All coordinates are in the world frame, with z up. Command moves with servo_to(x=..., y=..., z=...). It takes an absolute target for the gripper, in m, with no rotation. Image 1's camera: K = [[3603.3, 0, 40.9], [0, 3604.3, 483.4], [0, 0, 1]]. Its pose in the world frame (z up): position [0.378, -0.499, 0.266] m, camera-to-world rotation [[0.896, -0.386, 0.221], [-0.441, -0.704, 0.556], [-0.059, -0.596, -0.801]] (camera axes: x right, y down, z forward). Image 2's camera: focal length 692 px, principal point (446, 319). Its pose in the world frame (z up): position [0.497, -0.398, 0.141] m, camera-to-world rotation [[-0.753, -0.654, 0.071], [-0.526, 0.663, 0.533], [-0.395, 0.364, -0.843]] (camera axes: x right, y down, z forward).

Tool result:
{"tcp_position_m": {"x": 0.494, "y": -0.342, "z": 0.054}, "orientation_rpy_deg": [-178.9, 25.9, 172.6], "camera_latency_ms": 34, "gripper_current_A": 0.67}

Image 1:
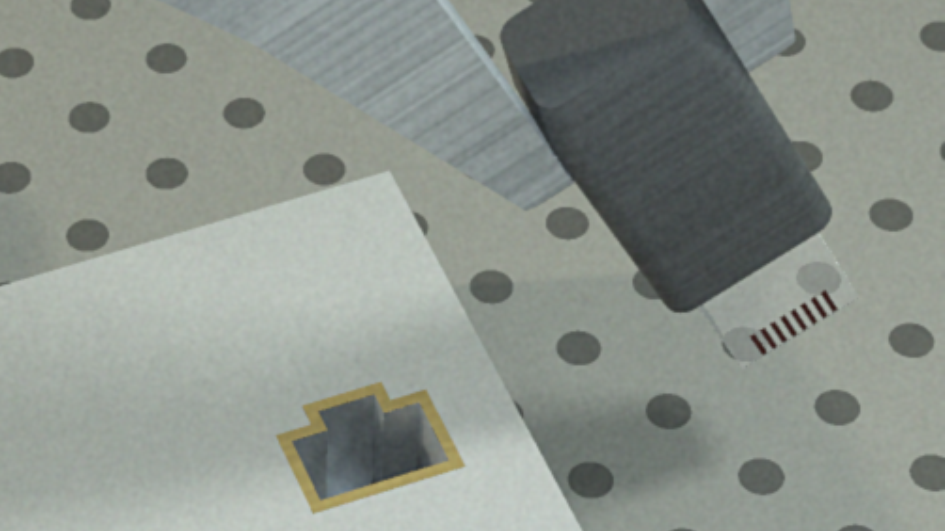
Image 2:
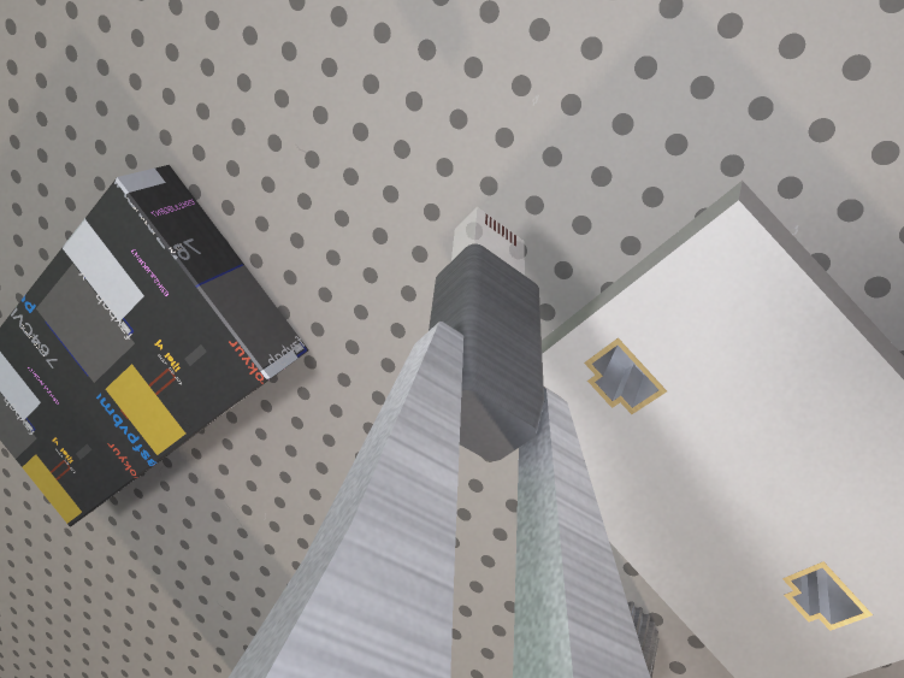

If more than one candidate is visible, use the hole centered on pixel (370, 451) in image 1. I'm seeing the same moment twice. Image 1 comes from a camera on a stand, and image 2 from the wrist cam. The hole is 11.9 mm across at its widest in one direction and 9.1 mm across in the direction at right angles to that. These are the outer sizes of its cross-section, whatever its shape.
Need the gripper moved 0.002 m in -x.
servo_to(x=0.492, y=-0.342, z=0.054)

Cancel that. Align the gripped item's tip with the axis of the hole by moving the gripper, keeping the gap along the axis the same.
servo_to(x=0.456, y=-0.336, z=0.054)
